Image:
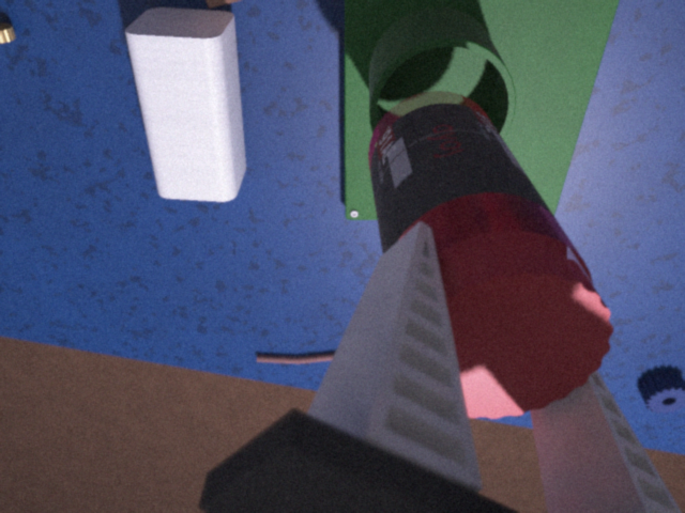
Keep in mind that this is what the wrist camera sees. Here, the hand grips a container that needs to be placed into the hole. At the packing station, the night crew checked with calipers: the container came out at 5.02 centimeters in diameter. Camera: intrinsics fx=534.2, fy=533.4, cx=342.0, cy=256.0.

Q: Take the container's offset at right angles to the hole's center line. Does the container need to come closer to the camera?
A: Yes.

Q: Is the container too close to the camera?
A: No.

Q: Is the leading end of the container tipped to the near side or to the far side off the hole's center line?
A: Far side

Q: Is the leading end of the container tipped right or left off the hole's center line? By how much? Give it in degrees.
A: Left, 5 degrees
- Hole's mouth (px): [441, 113]
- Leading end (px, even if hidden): [430, 151]
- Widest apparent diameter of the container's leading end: 118 px
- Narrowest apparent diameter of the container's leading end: 103 px
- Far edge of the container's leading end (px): [441, 198]
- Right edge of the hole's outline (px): [508, 95]
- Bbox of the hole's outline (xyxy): [376, 47, 508, 169]
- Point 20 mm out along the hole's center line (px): [447, 135]
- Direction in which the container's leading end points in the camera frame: [-0.03, -0.59, 0.81]
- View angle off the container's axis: 27 degrees
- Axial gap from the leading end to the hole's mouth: 19.9 mm
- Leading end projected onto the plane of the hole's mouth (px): [426, 128]
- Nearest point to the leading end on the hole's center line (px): [447, 135]
